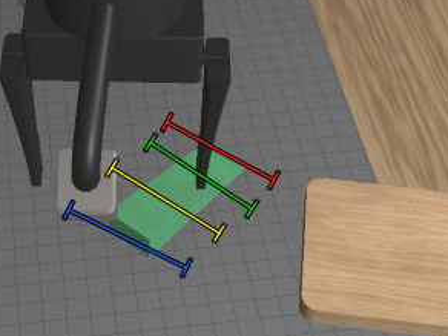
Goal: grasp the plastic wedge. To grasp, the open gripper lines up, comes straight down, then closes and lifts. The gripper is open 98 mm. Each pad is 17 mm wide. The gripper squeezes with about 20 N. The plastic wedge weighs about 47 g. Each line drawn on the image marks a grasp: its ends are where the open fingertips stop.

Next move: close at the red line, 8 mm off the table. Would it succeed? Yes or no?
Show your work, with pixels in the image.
Open fingertips: [166, 122] and [273, 180]
Way in: clear.
Between the pads: nothing. They close 3 mm short of it.
Answer: No
